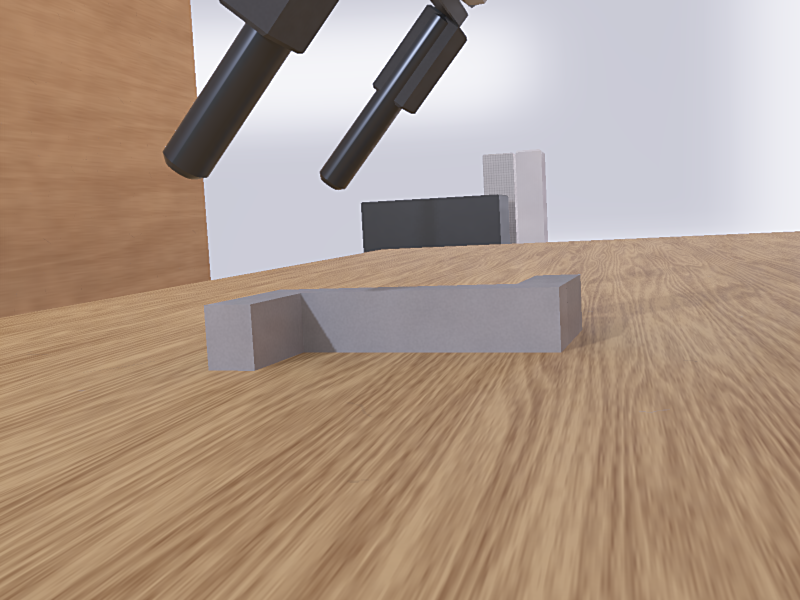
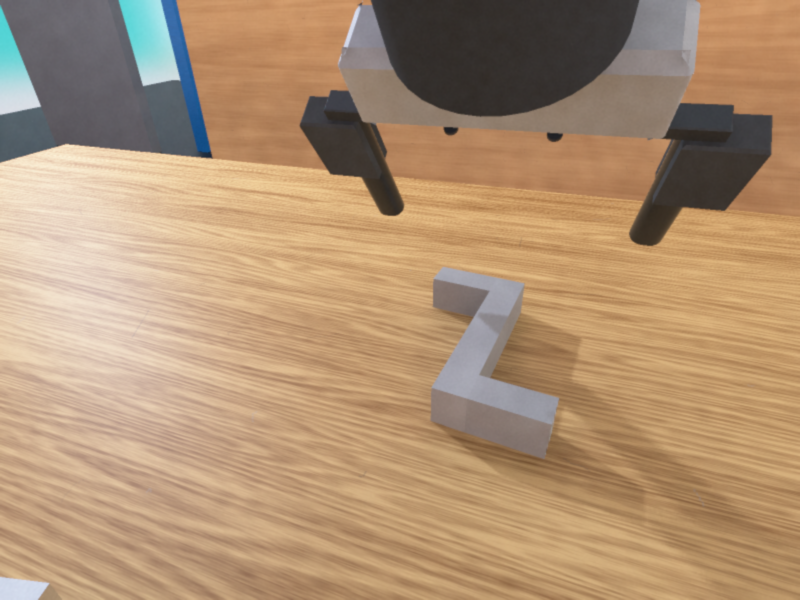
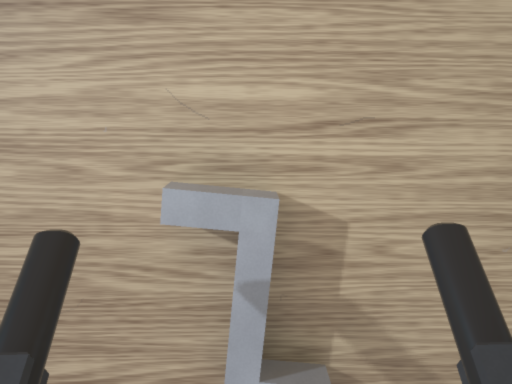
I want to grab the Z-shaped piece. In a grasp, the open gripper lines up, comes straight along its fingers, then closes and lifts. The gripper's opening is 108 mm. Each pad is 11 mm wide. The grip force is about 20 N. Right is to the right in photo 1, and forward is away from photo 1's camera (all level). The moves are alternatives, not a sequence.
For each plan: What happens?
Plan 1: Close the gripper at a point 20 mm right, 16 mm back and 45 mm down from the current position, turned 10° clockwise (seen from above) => It's held firmly, and lifts cleanly.
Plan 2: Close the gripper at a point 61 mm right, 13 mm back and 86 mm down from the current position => A finger hits the table on the way in.
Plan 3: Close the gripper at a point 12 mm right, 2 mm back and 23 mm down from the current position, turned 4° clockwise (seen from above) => The fingers miss it, and close on air.
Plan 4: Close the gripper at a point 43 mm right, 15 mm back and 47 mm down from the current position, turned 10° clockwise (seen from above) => It's held firmly, and lifts cleanly.
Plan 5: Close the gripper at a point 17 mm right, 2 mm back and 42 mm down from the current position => It's held firmly, and lifts cleanly.
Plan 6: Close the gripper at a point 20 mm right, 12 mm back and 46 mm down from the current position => It's held firmly, and lifts cleanly.
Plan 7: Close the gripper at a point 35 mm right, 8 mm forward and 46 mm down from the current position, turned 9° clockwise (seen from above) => It's held firmly, and lifts cleanly.
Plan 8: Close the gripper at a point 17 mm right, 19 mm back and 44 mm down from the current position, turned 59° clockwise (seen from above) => A finger hits the Z-shaped piece on the way in.
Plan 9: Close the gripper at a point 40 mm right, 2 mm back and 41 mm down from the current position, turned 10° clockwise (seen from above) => It's held firmly, and lifts cleanly.
